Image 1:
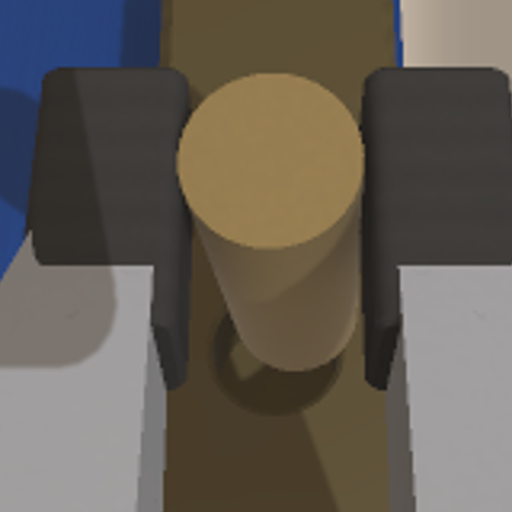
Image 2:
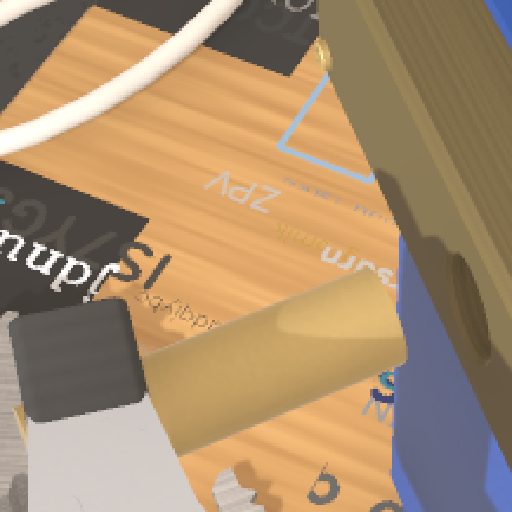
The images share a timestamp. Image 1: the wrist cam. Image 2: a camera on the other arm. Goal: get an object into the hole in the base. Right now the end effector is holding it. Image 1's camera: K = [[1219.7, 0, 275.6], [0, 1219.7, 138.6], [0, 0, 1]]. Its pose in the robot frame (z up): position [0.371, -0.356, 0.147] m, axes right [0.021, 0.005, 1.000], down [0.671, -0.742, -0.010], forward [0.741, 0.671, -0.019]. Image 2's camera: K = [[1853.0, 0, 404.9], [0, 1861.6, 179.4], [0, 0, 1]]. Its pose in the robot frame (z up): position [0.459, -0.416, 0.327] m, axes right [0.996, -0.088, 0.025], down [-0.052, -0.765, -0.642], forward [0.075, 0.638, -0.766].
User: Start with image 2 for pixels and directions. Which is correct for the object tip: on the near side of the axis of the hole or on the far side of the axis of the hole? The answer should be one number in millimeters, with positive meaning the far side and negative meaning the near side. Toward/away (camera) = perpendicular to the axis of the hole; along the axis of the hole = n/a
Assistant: -1
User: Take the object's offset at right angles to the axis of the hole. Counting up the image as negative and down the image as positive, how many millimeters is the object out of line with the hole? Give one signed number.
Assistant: -2 mm
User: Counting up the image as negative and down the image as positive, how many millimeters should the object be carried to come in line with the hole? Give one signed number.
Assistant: +2 mm
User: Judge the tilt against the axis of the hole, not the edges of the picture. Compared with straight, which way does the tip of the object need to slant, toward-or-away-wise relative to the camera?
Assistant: Toward the camera
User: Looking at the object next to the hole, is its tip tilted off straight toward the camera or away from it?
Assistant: Its tip is tilted off away from the camera.
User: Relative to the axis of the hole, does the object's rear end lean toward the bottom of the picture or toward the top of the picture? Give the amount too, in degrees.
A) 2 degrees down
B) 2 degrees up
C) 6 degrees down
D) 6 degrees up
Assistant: C
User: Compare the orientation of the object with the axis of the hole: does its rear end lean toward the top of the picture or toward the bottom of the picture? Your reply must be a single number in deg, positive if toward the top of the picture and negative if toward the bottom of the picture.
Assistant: -6
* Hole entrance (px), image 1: x=275, y=347
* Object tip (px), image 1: x=295, y=309
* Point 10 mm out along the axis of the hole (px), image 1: x=273, y=317
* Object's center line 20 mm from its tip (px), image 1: x=286, y=255
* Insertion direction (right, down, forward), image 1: [0.02, 0.45, 0.89]
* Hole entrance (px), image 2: x=467, y=307
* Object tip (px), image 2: x=384, y=315
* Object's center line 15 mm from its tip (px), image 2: x=268, y=362
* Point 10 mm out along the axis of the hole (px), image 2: x=390, y=329
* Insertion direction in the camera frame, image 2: [0.94, -0.25, 0.24]
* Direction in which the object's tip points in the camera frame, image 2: [0.90, -0.34, 0.28]
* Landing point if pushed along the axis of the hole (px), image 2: x=466, y=292
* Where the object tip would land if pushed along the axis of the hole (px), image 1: x=296, y=341
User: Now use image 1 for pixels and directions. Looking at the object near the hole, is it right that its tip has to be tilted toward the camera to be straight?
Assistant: Yes
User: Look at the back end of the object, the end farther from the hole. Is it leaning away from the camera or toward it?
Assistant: Toward it
